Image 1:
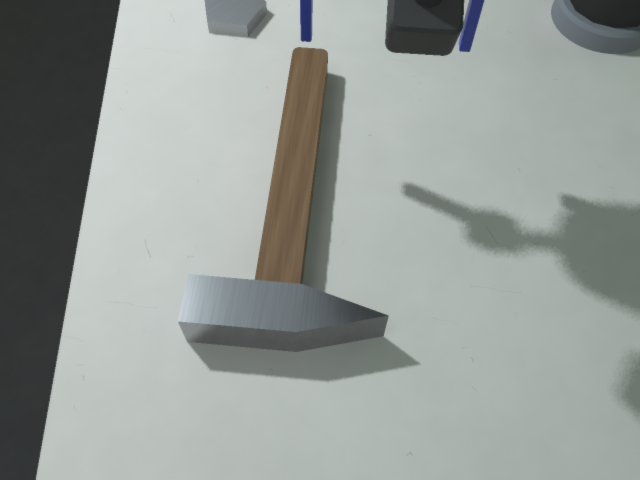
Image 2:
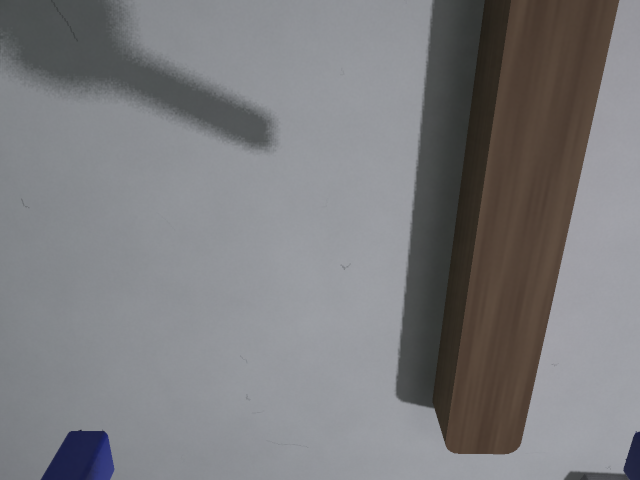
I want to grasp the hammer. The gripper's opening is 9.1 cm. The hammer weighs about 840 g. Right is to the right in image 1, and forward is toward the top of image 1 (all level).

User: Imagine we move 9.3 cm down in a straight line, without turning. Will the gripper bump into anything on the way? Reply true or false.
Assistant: true
